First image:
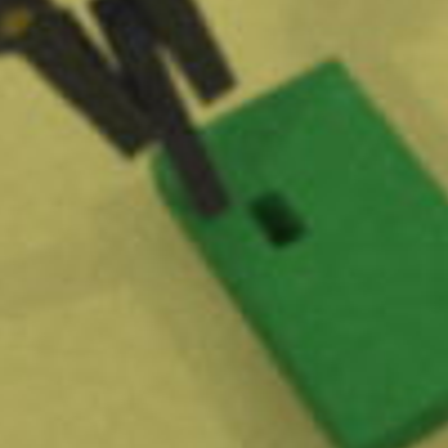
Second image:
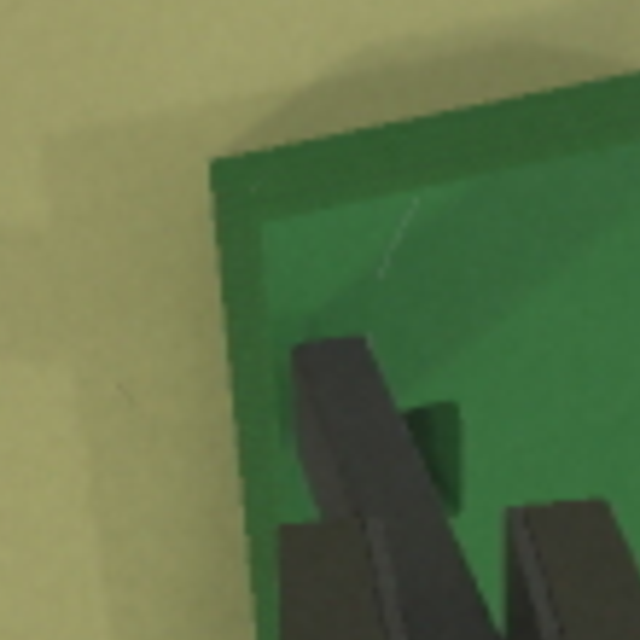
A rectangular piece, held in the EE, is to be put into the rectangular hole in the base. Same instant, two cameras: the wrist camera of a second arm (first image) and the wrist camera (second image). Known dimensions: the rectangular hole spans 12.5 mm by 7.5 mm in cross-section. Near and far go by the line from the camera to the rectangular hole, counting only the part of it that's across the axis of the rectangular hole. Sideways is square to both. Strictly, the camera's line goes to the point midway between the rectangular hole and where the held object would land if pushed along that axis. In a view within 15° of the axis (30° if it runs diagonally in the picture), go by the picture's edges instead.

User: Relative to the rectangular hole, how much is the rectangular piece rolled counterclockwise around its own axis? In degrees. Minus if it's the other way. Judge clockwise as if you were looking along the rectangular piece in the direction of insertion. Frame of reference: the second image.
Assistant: -1
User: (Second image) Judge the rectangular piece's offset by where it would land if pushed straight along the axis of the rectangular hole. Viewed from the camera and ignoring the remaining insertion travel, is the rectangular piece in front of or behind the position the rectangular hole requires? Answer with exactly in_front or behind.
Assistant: in_front
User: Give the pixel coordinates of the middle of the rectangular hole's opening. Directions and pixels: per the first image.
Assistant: [276, 218]
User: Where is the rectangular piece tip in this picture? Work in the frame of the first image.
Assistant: [206, 194]
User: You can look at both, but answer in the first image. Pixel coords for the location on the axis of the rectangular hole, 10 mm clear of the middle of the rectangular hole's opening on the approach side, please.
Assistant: [273, 190]
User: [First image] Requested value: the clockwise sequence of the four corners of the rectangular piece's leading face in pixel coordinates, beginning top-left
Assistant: [181, 182], [205, 168], [231, 206], [207, 221]
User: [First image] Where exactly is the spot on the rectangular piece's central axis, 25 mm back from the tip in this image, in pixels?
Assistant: [173, 129]
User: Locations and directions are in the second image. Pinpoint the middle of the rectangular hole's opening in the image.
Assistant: [424, 466]
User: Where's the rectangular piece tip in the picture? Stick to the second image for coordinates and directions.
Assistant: [330, 395]
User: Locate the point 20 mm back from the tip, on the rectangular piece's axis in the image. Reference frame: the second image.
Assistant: [379, 516]
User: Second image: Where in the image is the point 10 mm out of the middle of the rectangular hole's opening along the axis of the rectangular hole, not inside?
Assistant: [468, 521]
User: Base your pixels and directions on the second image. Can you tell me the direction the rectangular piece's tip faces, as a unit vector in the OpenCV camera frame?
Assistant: [-0.18, -0.53, 0.83]
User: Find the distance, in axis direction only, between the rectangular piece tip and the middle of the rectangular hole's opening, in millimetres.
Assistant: 2.2
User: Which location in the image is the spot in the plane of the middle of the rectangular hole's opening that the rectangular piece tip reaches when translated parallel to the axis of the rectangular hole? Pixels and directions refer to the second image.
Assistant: [321, 384]
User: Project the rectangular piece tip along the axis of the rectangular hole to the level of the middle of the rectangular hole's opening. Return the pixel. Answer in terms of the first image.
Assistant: [207, 200]
